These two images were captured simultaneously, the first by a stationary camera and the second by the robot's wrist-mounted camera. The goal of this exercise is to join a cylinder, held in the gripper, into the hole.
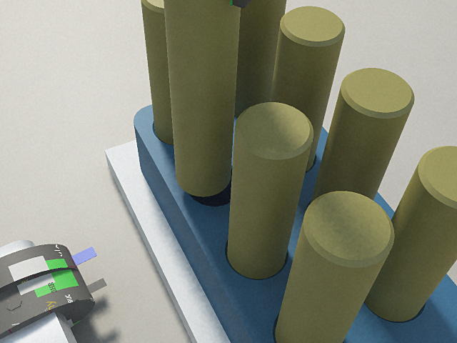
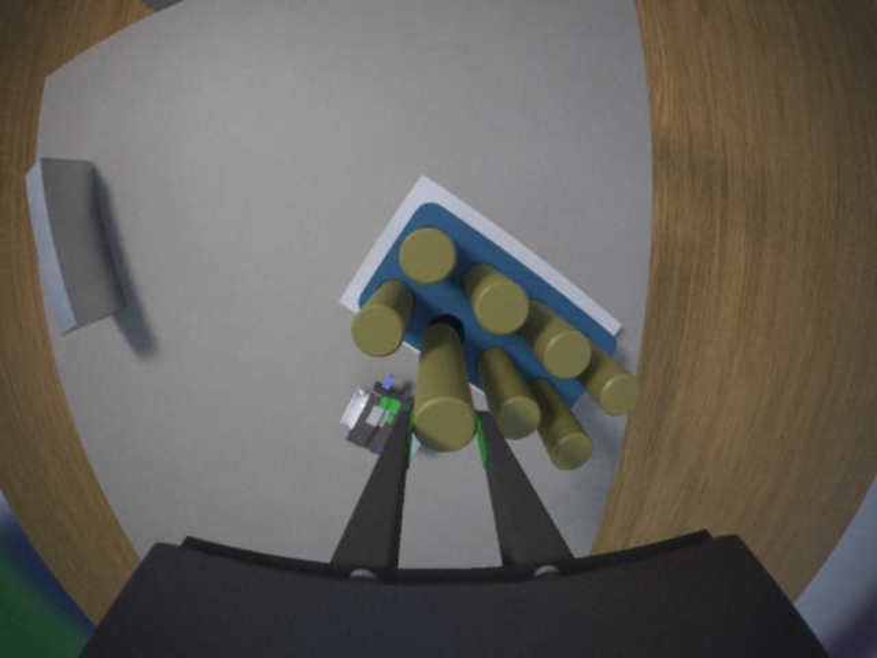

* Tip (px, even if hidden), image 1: (203, 176)
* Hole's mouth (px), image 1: (214, 182)
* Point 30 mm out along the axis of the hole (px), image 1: (215, 137)
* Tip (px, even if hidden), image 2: (440, 341)
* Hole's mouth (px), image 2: (446, 333)
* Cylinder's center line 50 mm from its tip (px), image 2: (442, 372)
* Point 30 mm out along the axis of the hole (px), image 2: (448, 348)
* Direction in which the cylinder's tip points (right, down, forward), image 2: [-0.01, -0.27, 0.96]
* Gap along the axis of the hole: 6 mm
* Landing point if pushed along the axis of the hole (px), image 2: (440, 338)
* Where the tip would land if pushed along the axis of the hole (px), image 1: (203, 184)

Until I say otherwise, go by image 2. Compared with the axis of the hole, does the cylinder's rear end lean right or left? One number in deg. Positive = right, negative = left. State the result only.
0

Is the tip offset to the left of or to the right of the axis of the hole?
Left

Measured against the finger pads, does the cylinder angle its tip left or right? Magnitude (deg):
0°

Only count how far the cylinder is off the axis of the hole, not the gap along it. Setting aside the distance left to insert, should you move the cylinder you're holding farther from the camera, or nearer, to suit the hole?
Nearer

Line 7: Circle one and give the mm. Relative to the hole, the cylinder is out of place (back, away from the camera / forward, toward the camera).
Back, away from the camera, 3 mm
